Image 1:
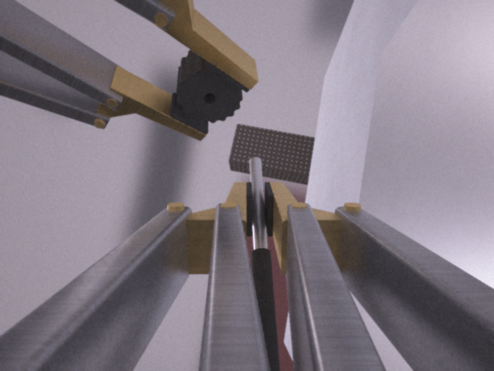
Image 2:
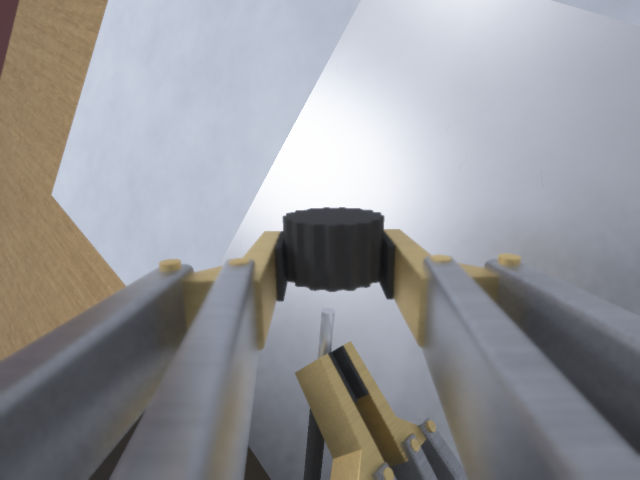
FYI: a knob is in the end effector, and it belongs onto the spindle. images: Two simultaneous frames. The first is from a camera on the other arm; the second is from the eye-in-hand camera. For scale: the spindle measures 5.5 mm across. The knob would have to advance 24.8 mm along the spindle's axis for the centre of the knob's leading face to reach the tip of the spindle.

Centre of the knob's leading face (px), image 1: x=209, y=98
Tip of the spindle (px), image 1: x=255, y=160
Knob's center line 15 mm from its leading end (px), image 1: x=209, y=78
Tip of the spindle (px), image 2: x=328, y=310
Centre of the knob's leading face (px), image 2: x=333, y=274
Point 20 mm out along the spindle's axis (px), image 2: x=333, y=262
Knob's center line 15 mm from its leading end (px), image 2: x=333, y=227
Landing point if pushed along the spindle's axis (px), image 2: x=326, y=344
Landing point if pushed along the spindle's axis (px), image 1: x=208, y=140
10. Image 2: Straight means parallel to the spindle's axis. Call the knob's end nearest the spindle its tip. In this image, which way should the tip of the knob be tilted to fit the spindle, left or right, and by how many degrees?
Left, 6 degrees
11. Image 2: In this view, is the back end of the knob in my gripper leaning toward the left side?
Yes
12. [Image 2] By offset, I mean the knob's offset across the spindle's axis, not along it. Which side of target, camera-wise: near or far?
Near.
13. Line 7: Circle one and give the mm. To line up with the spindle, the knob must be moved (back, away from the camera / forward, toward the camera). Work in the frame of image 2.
Back, away from the camera, 25.3 mm
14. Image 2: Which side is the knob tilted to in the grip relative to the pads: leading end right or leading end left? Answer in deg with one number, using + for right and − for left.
0
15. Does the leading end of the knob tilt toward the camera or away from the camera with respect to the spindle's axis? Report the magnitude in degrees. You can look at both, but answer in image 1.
Toward, 5°
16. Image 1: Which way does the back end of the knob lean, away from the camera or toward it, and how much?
Away from the camera, 5 degrees.
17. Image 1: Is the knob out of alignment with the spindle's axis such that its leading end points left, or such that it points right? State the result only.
Right
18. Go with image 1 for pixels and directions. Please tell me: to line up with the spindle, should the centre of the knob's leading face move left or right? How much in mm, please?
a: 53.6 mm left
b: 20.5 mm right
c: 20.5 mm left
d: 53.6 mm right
b
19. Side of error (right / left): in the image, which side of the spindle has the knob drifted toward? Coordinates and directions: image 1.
Left
